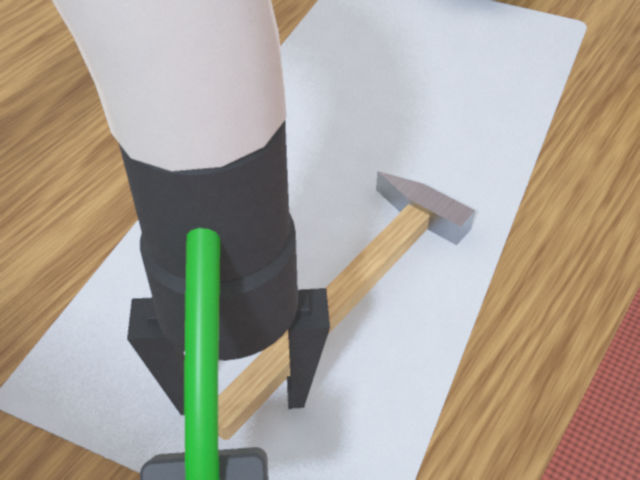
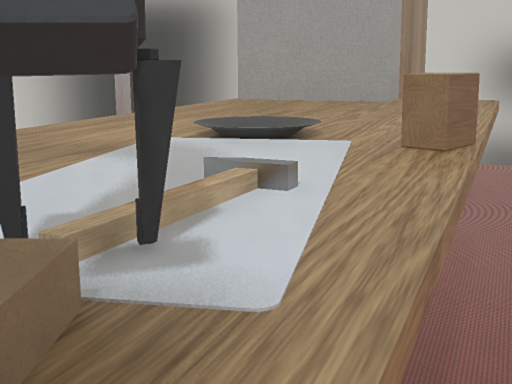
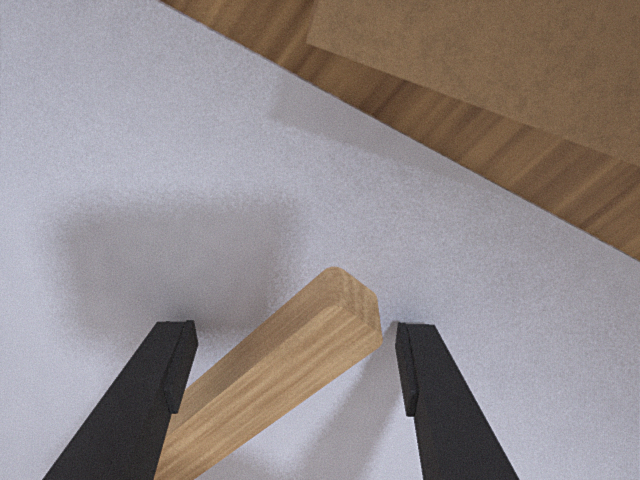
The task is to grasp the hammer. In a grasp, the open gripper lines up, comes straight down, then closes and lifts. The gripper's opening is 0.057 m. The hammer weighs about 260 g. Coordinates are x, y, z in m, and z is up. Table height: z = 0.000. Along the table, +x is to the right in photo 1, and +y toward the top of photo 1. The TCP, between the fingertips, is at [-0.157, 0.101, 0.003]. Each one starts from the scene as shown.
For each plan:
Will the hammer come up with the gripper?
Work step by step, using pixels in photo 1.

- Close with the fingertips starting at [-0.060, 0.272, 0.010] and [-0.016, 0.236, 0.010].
Open fingertips: [382, 204] and [445, 239]
Their height above the table: 0.010 m
Way in: clear.
The fingers overlap it by 0.006 m from their tips.
Width at the pads: 0.018 m
Once gripped, the pads press on it head-on.
Weight: about 260 g
Center of mass: [414, 222], 0.002 m horizontally from the middle of where it's gripped
The pads can hold that.
Answer: Yes.

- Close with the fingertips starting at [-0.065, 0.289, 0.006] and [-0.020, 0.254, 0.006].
Open fingertips: [375, 191] and [435, 225]
Their height above the table: 0.006 m
Way in: a finger hits the hammer at [438, 214].
Answer: No.

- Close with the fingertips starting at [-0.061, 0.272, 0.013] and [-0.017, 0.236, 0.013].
Open fingertips: [380, 201] and [443, 236]
Their height above the table: 0.013 m
Way in: clear.
The fingers overlap it by 0.003 m from their tips.
Width at the pads: 0.018 m
Once gripped, the pads press on it head-on.
Weight: about 260 g
Center of mass: [414, 222], 0.003 m horizontally from the middle of where it's gripped
The pads can hold that.
Answer: Yes.
